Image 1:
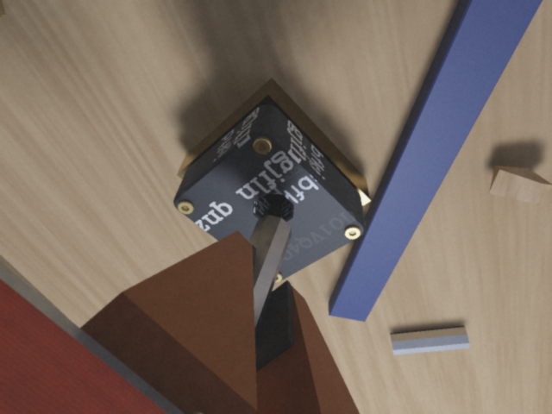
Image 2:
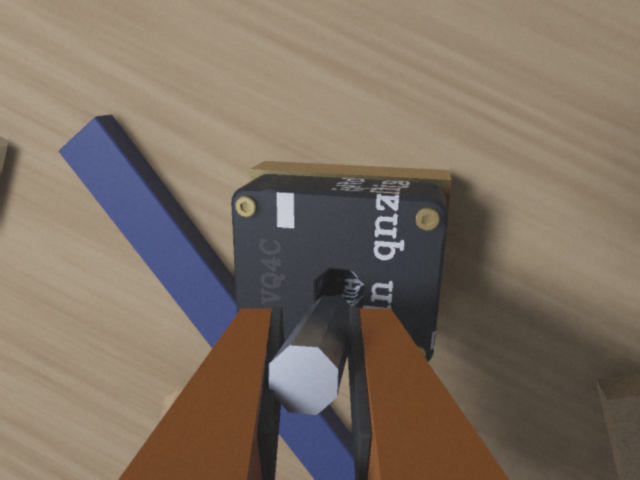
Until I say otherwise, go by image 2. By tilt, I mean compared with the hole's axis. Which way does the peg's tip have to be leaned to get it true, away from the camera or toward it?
Toward
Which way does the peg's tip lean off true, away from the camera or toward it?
Away
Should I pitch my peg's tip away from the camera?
No.
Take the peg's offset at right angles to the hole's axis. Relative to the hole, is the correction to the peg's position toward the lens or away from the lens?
Toward the lens
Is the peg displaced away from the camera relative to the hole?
Yes
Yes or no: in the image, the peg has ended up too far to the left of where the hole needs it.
No
